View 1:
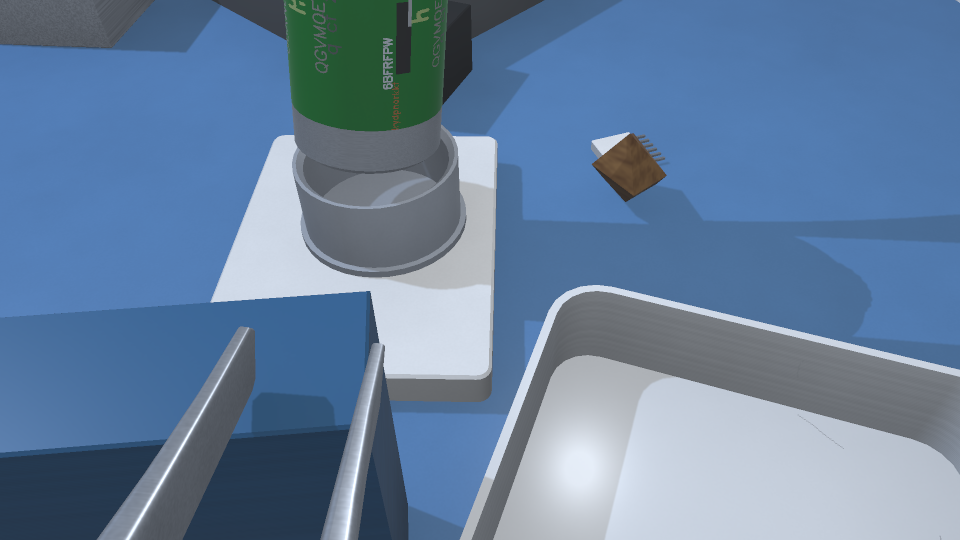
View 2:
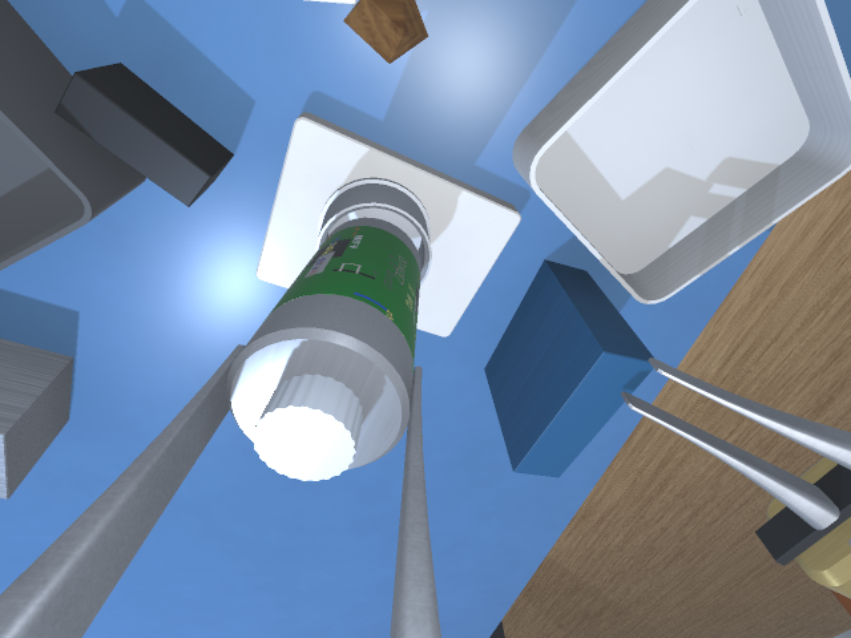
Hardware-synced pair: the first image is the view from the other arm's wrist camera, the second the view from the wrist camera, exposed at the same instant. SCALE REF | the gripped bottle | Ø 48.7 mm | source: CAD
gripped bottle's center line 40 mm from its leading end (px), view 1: (367, 23)

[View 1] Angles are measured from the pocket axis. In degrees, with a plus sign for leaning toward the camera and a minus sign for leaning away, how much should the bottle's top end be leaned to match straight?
+8°
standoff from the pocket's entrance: 5.0 mm
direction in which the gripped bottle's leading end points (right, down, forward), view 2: [0.02, -0.48, 0.88]
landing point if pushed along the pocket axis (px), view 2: (371, 261)
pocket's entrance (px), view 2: (374, 258)
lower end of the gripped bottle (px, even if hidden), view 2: (371, 266)

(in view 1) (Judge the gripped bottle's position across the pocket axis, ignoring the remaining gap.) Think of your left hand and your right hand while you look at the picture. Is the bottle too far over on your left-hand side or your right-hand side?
It's too far over on the left-hand side.

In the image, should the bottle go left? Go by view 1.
No
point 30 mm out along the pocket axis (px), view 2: (373, 291)

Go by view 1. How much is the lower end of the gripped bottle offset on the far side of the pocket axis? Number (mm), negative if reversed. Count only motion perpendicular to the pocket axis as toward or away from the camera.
1.4

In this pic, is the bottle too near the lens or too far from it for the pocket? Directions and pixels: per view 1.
Too far

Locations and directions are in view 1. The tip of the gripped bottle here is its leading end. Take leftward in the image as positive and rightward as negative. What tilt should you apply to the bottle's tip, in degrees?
-7°

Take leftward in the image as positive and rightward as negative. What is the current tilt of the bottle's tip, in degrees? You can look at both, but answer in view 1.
7°
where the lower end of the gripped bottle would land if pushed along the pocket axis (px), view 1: (370, 153)
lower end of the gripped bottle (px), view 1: (368, 141)
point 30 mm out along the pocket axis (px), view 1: (364, 77)
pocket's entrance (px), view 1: (375, 155)
